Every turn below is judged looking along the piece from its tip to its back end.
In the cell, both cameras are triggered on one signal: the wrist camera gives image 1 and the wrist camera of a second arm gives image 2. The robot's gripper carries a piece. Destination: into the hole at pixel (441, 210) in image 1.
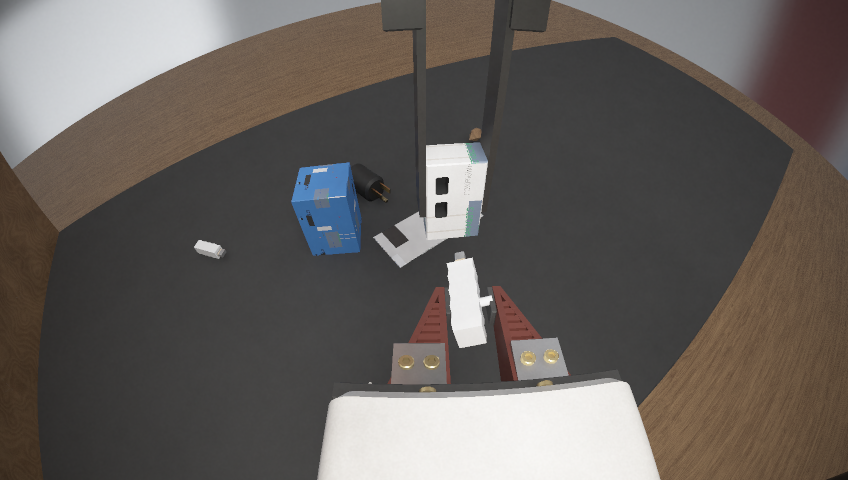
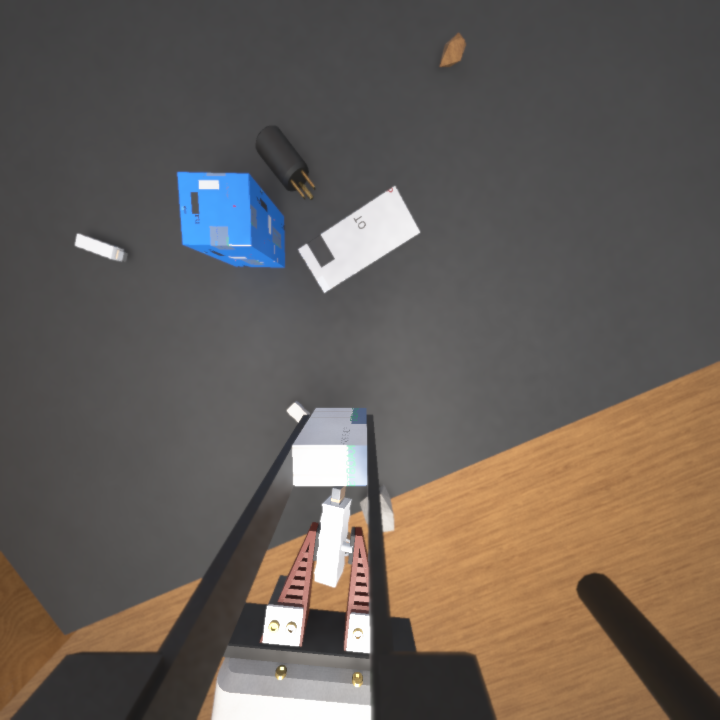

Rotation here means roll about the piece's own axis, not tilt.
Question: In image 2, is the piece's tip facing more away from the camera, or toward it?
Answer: toward
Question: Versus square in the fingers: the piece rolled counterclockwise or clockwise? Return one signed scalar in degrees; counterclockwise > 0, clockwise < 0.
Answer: -16
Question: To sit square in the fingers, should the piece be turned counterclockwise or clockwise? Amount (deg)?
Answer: counterclockwise, 16°
